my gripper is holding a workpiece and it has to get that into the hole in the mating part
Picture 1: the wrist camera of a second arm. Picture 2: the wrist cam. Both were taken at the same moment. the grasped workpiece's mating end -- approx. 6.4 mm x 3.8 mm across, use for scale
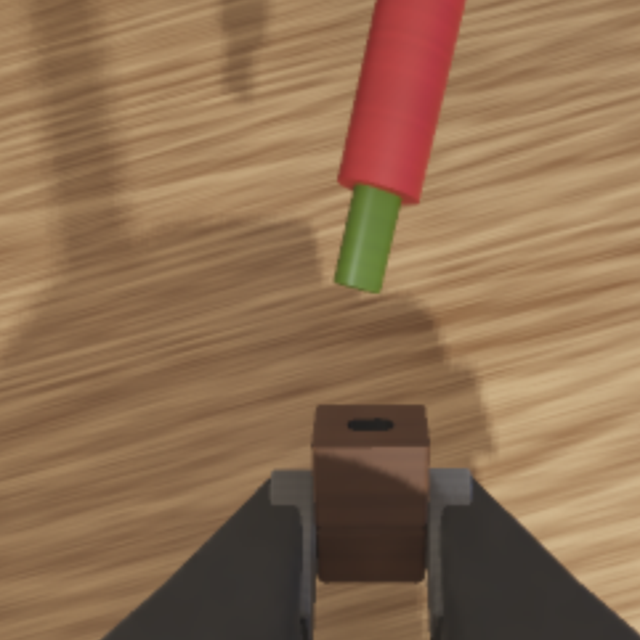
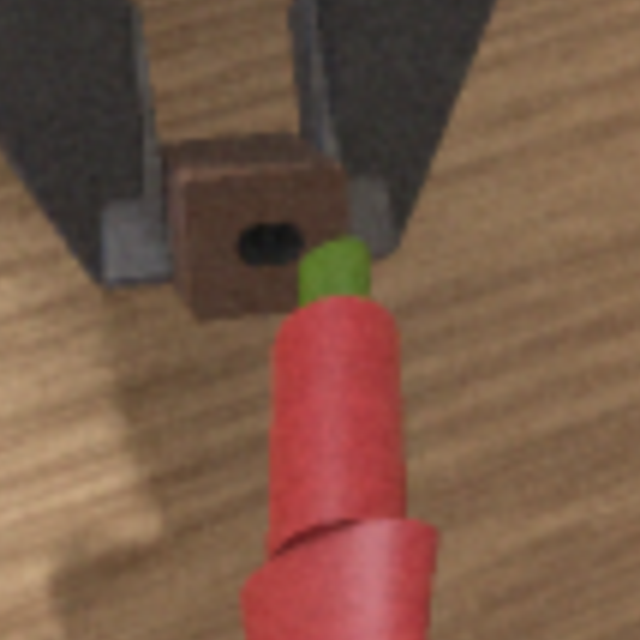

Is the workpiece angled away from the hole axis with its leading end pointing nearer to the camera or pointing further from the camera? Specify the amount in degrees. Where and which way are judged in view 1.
22.2° nearer
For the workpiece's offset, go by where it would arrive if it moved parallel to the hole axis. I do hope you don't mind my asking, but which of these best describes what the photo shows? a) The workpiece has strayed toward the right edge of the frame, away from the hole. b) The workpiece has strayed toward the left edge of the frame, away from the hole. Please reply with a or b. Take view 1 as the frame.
b
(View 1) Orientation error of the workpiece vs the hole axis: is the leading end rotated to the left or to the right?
Left
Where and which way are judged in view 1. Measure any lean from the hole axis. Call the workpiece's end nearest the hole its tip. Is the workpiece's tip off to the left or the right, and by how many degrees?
The left, 13.5°
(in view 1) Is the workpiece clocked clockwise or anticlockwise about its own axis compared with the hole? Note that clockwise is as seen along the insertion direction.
Anticlockwise
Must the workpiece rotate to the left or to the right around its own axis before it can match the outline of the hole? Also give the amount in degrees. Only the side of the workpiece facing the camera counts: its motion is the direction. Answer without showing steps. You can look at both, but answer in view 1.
27.2° left
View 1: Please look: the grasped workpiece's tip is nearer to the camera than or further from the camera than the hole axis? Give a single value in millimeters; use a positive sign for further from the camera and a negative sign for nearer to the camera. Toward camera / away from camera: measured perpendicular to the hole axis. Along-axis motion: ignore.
-2.4
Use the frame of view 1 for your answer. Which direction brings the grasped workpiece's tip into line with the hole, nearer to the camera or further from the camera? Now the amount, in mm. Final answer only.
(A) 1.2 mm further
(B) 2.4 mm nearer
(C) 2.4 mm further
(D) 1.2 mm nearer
C
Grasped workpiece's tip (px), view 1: (356, 288)
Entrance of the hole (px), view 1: (370, 424)
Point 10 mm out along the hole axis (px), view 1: (370, 358)
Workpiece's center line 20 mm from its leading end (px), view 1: (393, 122)
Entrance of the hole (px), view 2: (270, 244)
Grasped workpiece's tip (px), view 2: (335, 261)
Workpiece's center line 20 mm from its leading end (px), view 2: (336, 409)
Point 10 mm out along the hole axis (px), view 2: (292, 266)
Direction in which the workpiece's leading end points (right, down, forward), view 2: [0.00, -0.76, 0.65]
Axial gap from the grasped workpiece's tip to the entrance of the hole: 20.3 mm
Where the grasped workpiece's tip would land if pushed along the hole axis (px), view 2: (285, 217)
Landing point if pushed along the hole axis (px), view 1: (358, 432)
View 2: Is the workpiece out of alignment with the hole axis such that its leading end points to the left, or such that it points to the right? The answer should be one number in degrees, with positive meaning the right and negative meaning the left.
12.2
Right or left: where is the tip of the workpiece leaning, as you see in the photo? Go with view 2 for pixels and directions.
right
